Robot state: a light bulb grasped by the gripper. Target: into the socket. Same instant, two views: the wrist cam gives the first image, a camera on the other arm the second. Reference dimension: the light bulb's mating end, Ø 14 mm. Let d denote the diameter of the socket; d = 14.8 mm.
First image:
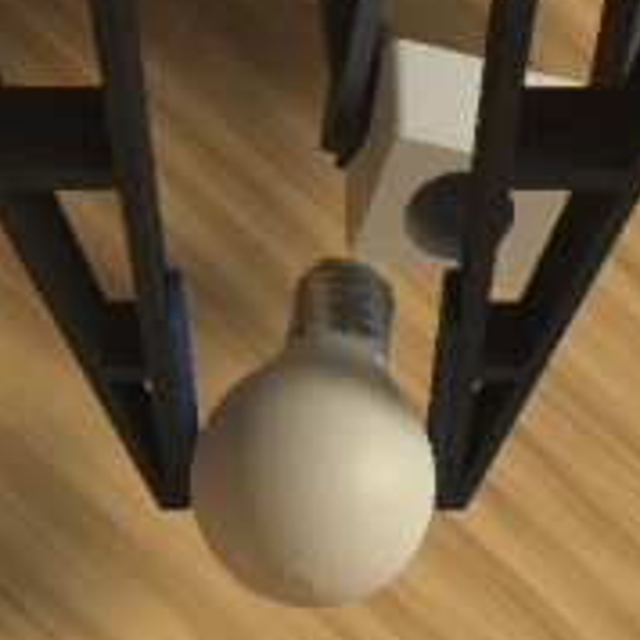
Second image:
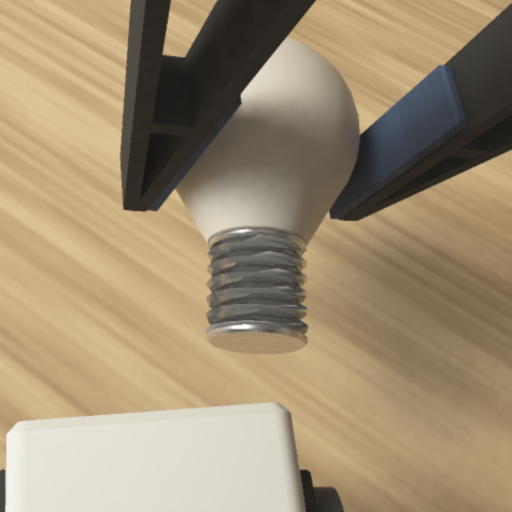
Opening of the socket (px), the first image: (459, 217)
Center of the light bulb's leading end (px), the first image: (345, 295)
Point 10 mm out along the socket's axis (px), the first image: (462, 274)
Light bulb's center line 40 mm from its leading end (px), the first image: (303, 538)
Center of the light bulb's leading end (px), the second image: (256, 343)
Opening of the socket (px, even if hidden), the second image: (163, 422)
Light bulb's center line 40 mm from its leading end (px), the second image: (257, 88)
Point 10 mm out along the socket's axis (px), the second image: (156, 335)
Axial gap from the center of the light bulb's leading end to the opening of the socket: 9.8 mm
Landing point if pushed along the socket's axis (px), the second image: (267, 421)
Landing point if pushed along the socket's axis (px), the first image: (344, 239)
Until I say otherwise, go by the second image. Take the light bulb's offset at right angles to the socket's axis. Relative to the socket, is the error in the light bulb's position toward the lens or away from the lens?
Away from the lens
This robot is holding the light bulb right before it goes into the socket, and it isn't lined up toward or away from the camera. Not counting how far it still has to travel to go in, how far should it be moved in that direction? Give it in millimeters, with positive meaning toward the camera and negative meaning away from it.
+9.3 mm
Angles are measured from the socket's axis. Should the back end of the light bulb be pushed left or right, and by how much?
Left, 8.0°
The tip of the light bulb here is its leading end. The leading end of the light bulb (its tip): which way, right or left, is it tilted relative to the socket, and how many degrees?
Left, 8.0°
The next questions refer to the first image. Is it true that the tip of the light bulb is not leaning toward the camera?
Yes
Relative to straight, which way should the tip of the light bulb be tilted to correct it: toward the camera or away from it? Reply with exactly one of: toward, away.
toward
